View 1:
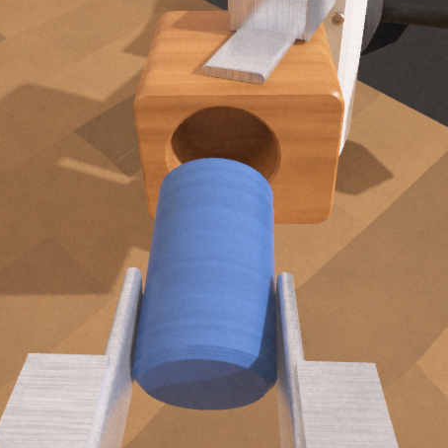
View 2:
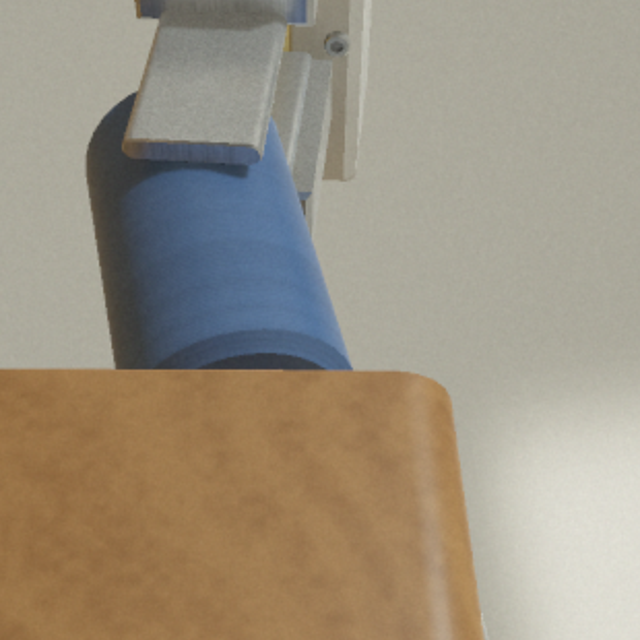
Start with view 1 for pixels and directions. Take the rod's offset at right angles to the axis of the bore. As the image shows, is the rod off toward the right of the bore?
No

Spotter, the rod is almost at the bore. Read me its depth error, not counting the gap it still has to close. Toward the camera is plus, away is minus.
+2.0 mm

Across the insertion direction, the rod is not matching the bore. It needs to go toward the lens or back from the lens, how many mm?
Back from the lens, 2.0 mm.

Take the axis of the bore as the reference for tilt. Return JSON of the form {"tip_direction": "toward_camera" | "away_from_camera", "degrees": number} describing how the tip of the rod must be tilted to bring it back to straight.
{"tip_direction": "away_from_camera", "degrees": 10}

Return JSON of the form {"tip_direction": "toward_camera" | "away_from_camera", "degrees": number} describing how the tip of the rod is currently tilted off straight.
{"tip_direction": "toward_camera", "degrees": 10}
